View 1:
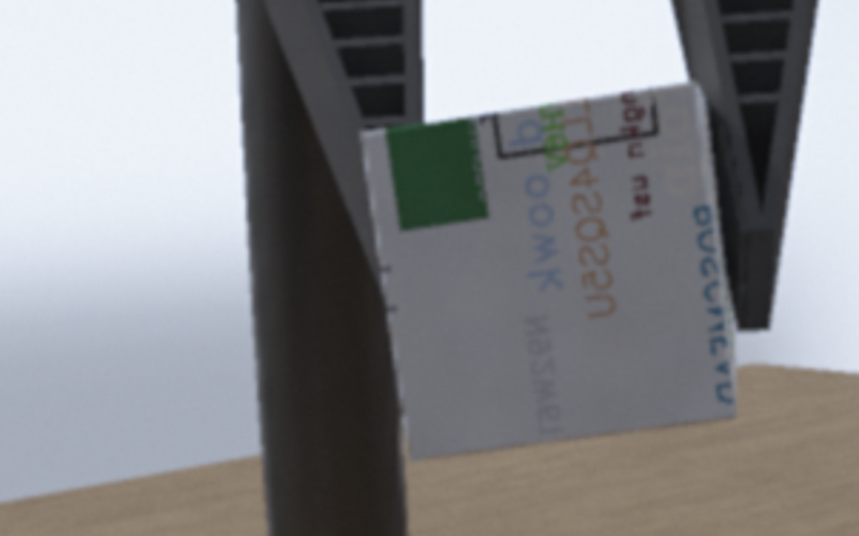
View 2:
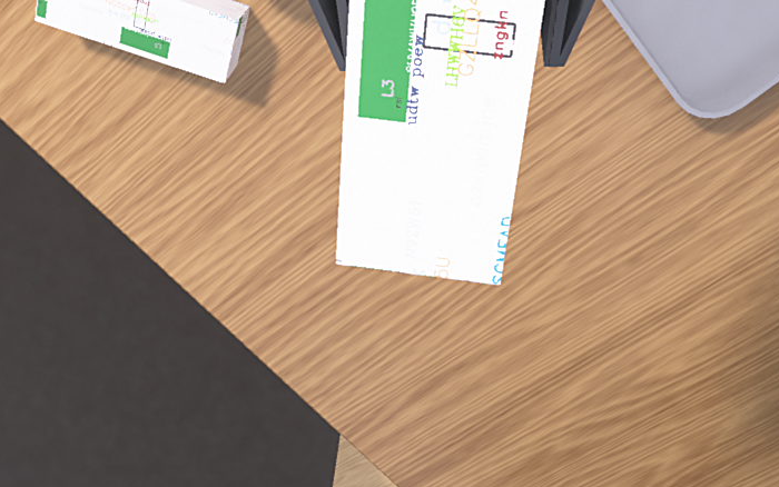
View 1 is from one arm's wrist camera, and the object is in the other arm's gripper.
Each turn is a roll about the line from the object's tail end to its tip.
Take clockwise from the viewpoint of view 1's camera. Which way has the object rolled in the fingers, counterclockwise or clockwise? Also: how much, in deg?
Counterclockwise, 5°
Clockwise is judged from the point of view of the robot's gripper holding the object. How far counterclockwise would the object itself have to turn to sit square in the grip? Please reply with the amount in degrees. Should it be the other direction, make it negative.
+5
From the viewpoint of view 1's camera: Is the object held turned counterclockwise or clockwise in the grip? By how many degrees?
Counterclockwise, 5°
